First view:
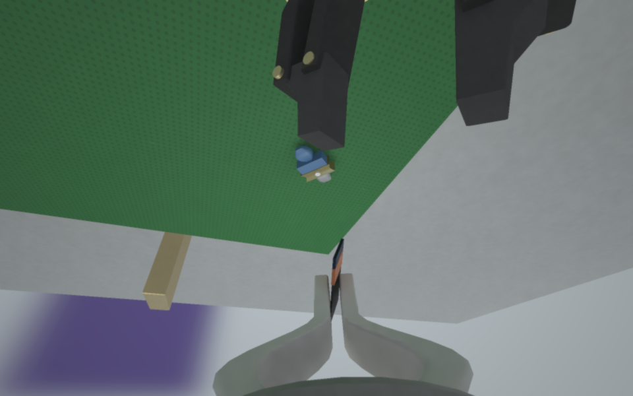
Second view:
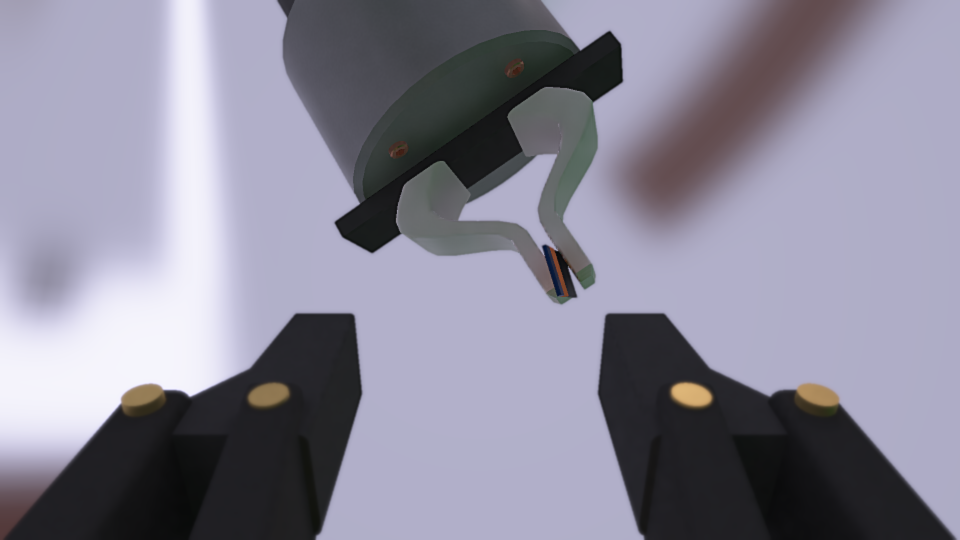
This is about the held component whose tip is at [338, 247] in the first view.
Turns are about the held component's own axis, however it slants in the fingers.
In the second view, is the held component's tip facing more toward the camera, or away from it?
Toward

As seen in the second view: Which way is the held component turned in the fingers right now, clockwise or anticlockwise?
Clockwise
